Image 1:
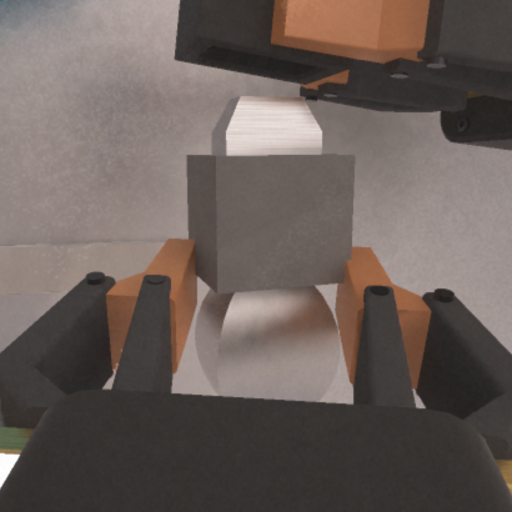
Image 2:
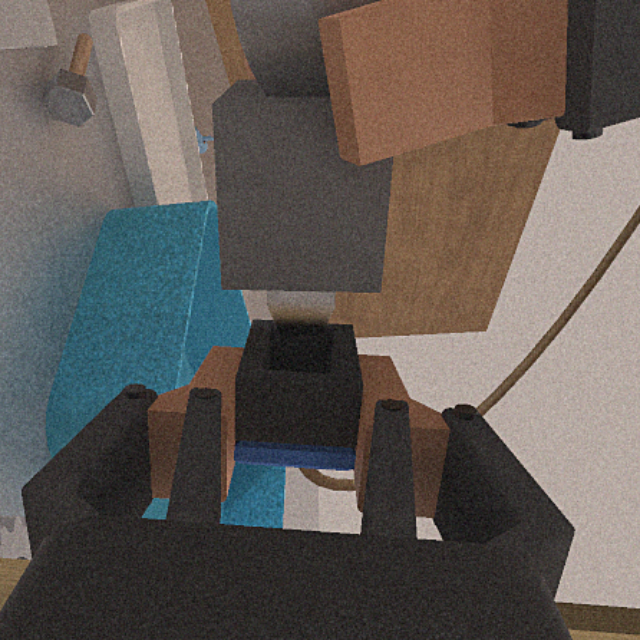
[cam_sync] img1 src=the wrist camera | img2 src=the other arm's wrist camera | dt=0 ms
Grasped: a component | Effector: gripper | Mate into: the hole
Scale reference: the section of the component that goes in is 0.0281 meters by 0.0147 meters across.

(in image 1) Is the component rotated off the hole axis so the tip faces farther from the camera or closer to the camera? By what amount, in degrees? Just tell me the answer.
closer, 5°
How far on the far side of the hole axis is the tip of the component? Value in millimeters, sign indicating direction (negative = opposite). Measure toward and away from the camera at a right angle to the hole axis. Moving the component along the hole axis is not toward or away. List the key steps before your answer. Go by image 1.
Image 1: tip at (266,98), hole at (259,64)
Image 2: tip at (302,318), hole at (301,347)
Let g be the gap along the axis, d the offset away from image 1's camera, and s the offset to the right in image 1
s ≈ 3.1 mm
In image 1 it looks 8.7 mm out along the axis: 0.98 g + 0.22 d = 8.7
In image 2 it looks -0.2 mm across the axis (right is positive): -0.95 d + 0.33 s = -0.2
Solving: g = 8.6 mm, d = 1.3 mm
Final answer: 1.3
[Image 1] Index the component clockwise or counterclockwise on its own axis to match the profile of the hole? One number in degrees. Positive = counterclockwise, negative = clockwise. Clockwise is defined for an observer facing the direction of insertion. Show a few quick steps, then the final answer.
Across its tip, its midline runs from (235,97) to (295,99)
Matched to the hole, that would run from (235,97) to (296,99)
So it's rolled about 0°
Final answer: 0
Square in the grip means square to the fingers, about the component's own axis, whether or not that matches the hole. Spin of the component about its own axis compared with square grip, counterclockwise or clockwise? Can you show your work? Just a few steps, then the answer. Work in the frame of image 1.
Across its tip, its midline runs from (235,97) to (295,99)
Square in the fingers, that would run from (233,98) to (298,98)
So it's rolled about 22° clockwise
Final answer: clockwise
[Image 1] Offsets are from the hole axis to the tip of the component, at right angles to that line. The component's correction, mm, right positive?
-3.1 mm
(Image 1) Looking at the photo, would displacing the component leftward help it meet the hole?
Yes
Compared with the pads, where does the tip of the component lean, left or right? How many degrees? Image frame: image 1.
left, 2°
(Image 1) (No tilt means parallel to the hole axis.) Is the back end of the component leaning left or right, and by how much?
Right, 7°
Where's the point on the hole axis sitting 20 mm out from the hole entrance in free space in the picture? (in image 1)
(250,137)
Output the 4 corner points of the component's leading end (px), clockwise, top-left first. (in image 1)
(230,99), (240,96), (302,97), (289,100)
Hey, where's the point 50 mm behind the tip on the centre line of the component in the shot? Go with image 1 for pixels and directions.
(265,272)
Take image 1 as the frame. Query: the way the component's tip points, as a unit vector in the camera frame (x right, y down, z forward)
[0.00, -0.98, -0.20]
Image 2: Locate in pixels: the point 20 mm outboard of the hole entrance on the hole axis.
(305,269)
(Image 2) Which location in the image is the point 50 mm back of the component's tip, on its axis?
(306,95)
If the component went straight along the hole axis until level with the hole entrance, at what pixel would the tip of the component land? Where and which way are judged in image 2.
(300,351)
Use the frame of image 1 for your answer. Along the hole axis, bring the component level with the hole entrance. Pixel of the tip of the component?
(269,66)
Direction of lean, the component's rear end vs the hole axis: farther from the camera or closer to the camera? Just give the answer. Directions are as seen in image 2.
closer
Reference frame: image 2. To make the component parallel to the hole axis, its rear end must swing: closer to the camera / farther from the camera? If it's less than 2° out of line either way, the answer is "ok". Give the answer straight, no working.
farther
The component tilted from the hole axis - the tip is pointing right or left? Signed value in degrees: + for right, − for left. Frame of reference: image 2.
2
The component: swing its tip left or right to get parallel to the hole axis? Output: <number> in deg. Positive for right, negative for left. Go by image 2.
-2
